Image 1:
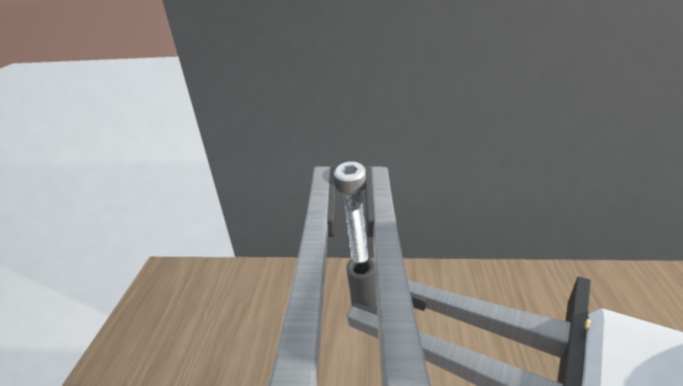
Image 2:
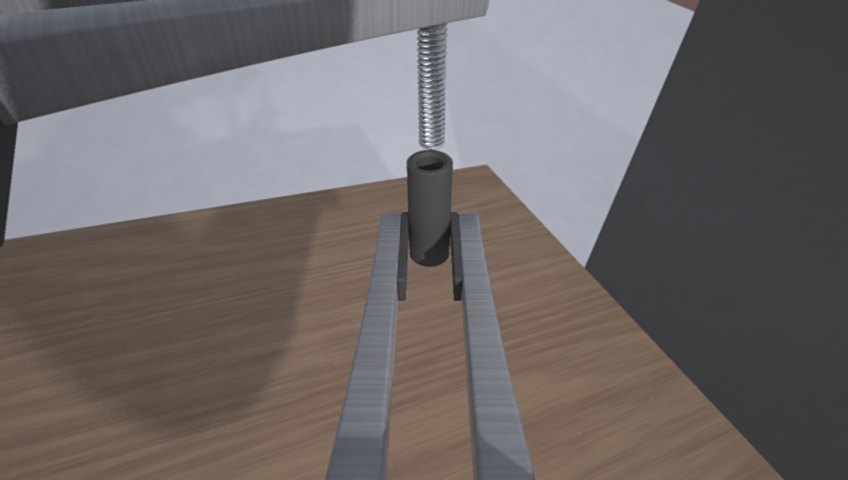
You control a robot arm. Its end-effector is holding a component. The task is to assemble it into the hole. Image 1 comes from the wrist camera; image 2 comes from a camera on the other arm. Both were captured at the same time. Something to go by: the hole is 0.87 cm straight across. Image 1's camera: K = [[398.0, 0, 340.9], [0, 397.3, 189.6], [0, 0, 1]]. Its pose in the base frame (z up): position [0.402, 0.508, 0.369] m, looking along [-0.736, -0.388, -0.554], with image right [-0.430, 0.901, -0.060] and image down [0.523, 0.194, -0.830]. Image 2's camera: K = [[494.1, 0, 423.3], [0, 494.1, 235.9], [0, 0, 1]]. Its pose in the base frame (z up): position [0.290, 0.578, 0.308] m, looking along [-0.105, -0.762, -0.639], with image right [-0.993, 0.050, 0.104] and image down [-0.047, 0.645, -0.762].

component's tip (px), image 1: (359, 257)
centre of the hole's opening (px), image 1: (360, 266)
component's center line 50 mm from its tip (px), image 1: (350, 175)
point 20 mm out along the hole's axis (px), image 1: (357, 238)
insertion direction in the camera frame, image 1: [0.10, 0.77, 0.64]
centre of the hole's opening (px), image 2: (429, 161)
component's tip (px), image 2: (431, 143)
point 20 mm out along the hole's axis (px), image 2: (429, 99)
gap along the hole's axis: 6.0 mm
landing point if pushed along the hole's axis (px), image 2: (431, 160)
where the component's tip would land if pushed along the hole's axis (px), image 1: (360, 265)
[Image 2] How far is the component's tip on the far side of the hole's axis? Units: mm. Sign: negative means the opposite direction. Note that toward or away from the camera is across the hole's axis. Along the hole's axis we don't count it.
0.3
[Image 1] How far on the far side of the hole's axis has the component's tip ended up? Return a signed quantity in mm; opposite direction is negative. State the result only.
0.6
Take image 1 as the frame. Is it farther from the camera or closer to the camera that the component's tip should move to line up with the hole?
closer
